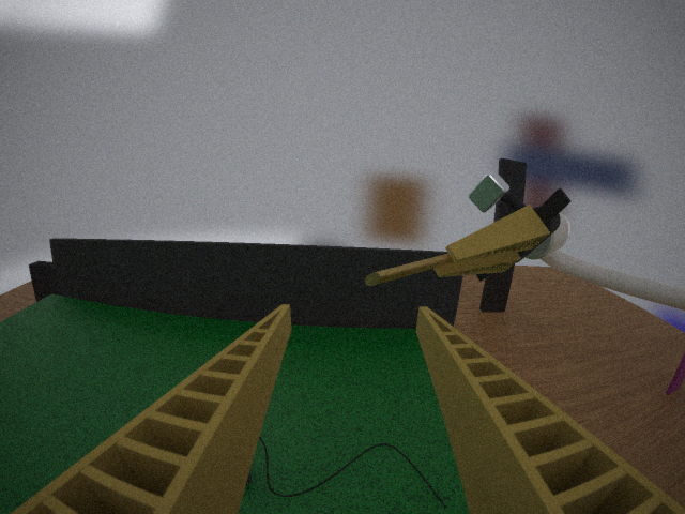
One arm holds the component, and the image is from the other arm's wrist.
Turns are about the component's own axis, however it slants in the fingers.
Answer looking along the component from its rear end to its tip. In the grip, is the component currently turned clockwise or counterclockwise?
counterclockwise

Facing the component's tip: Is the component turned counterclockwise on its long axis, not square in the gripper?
no
